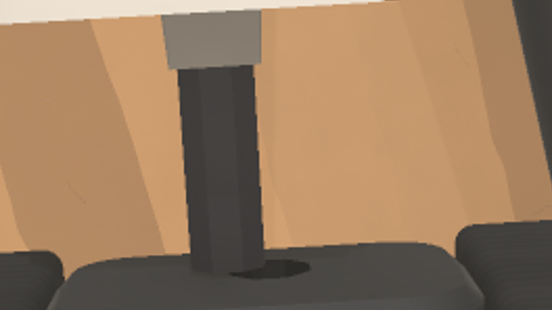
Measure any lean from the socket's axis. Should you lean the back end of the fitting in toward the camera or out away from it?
toward
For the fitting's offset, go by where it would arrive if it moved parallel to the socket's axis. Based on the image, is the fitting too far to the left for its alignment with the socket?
Yes
